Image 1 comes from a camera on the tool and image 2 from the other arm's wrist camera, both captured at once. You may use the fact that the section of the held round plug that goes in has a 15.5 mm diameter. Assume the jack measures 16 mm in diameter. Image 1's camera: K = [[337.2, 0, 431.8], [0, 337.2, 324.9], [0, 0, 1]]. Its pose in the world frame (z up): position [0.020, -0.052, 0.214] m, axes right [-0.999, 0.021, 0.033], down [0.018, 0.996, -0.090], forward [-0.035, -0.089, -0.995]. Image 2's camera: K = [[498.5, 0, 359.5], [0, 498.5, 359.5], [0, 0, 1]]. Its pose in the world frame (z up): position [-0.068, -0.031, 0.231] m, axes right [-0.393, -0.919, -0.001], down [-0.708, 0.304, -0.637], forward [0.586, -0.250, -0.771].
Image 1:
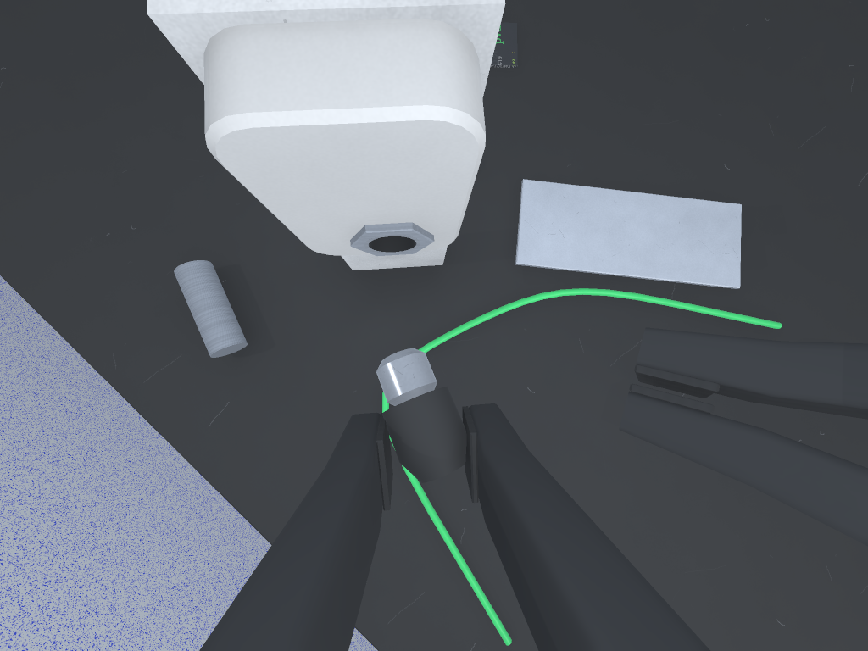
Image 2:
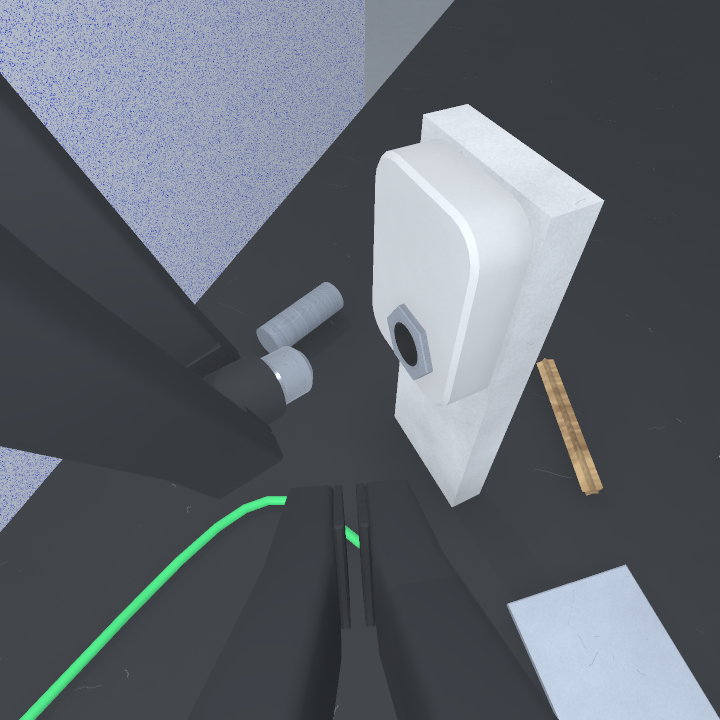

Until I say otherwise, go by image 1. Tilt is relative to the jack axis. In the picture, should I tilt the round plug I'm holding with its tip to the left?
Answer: No
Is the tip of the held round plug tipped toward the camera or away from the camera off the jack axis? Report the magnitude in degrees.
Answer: away, 12°
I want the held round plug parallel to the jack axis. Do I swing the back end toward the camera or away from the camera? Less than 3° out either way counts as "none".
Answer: away
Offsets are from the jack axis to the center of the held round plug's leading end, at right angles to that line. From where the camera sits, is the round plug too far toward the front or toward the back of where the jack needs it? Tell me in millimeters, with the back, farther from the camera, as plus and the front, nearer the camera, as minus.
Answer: -9 mm
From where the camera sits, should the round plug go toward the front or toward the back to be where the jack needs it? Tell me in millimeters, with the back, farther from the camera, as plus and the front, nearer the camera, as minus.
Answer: +9 mm
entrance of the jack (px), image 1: [392, 244]
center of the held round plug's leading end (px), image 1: [398, 355]
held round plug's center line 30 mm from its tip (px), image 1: [436, 454]
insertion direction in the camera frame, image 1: [-0.07, -0.99, 0.09]
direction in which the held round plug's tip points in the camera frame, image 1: [-0.38, -0.89, 0.25]
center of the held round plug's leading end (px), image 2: [301, 366]
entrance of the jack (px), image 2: [405, 344]
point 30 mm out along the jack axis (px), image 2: [324, 375]
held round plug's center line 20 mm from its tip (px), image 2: [246, 396]
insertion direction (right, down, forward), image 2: [0.90, -0.34, 0.28]
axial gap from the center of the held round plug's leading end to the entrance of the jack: 37 mm
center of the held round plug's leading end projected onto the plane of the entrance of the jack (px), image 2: [407, 327]
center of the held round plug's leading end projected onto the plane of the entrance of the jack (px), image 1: [390, 235]
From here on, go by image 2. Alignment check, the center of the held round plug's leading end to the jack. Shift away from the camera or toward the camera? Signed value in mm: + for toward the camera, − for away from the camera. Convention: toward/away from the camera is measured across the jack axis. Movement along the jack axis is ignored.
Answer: -7
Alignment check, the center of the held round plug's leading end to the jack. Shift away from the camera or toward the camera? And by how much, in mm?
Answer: away, 7 mm
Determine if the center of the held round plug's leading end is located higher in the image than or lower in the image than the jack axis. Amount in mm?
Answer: higher, 5 mm
